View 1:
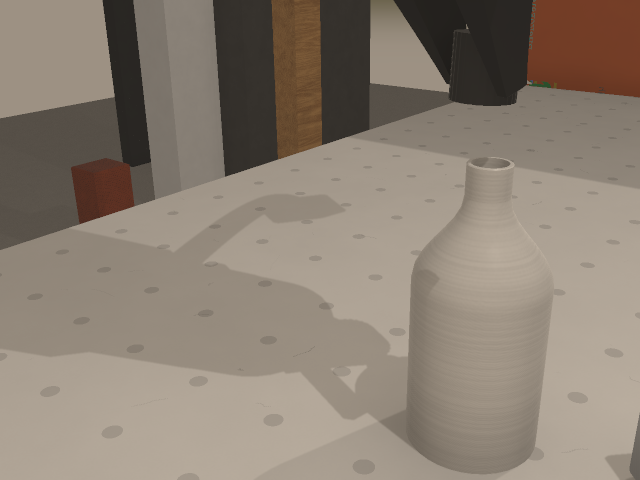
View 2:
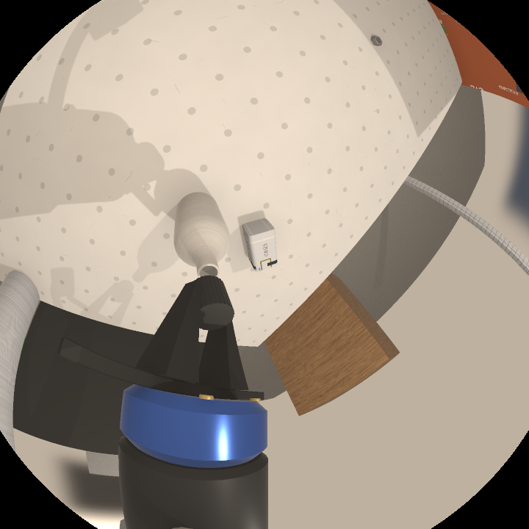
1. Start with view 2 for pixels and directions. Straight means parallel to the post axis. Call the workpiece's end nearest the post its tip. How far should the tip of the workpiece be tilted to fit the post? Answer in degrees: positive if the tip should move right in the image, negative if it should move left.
+1.8°

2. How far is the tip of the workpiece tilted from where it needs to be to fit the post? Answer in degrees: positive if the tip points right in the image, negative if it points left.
-1.8°

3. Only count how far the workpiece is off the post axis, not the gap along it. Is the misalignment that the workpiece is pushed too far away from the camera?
No

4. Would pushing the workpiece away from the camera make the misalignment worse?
No

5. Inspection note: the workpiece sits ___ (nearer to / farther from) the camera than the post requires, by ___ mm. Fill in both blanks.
Nearer to, 4.9 mm

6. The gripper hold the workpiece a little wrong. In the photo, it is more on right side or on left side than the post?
Left side

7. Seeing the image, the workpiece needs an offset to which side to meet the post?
The right
